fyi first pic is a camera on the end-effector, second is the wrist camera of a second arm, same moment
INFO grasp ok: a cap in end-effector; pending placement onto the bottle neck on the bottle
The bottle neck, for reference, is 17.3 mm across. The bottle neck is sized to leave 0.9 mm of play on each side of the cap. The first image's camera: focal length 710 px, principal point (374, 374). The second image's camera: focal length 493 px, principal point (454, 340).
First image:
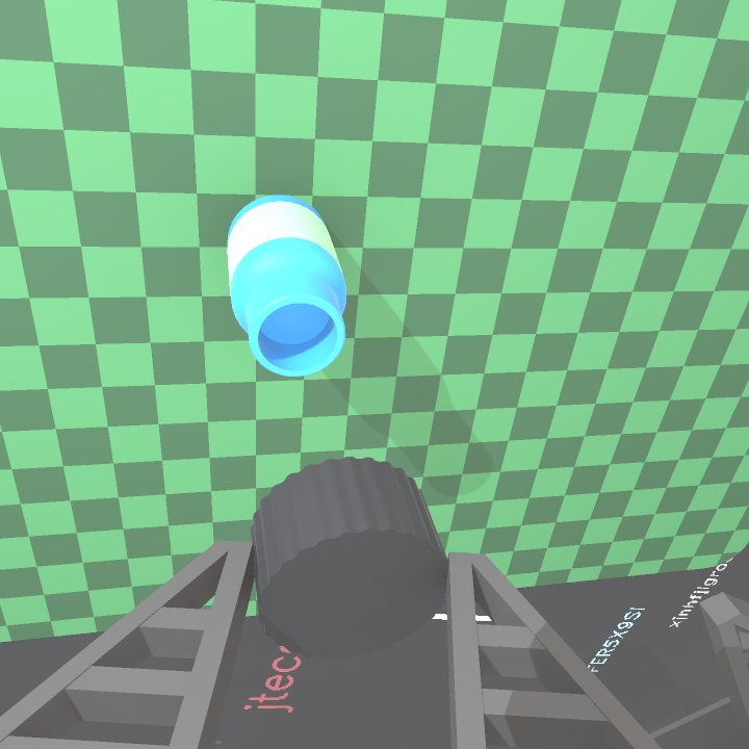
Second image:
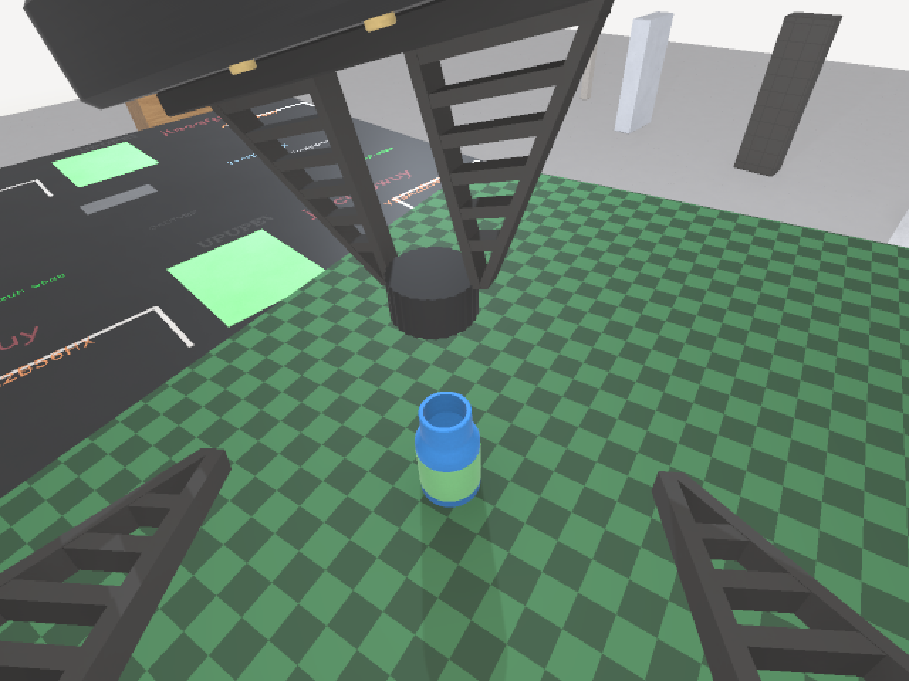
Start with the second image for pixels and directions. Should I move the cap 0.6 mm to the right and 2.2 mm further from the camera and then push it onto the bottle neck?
Yes. It's already straight, so go ahead.
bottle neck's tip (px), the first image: (298, 338)
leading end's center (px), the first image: (339, 523)
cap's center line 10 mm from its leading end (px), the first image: (353, 584)
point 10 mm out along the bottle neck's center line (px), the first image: (304, 369)
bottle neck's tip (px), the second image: (444, 410)
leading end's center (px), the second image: (434, 310)
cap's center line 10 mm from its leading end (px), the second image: (432, 278)
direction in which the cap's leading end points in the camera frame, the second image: [0.03, 0.74, 0.67]
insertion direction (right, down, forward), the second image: [0.04, 0.75, 0.67]
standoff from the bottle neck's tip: 43.2 mm
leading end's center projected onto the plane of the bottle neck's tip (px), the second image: (443, 416)
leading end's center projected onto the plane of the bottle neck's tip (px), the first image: (302, 348)
